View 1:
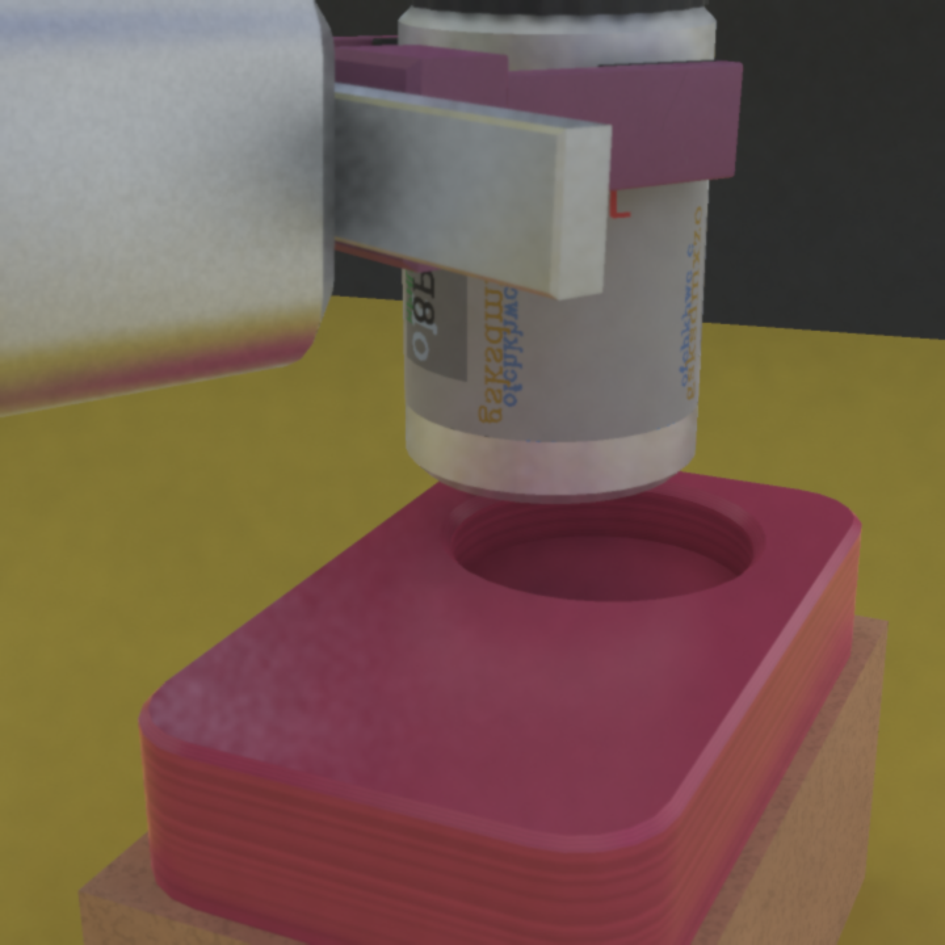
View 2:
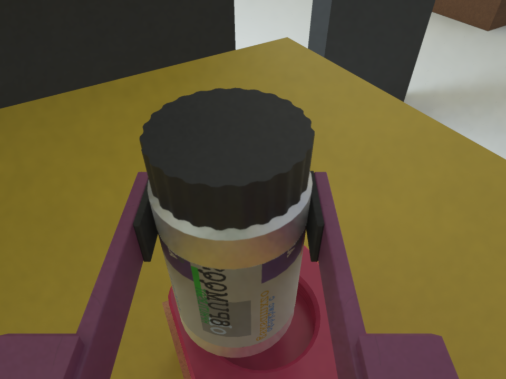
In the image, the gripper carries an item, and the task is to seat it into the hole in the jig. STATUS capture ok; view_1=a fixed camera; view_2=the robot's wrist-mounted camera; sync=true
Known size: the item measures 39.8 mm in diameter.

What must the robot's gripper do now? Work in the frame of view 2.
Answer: Shift the item 8.2 mm right and 2.1 mm away from the camera. Then slide it straight in.
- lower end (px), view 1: [550, 456]
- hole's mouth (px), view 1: [601, 532]
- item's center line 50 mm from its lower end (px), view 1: [555, 87]
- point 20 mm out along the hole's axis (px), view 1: [604, 393]
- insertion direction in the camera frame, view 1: [0.01, 0.94, 0.35]
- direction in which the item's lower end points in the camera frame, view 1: [0.00, 0.94, 0.35]
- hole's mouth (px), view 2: [260, 310]
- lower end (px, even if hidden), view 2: [237, 303]
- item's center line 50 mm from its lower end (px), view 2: [231, 201]
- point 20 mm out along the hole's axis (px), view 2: [260, 280]
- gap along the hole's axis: 9.4 mm
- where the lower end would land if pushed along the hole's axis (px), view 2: [238, 316]
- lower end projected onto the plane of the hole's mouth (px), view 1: [549, 519]

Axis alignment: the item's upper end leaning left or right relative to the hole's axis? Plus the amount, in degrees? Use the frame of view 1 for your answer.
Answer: 0 degrees

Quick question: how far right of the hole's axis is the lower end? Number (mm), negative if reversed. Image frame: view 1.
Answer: -7.3
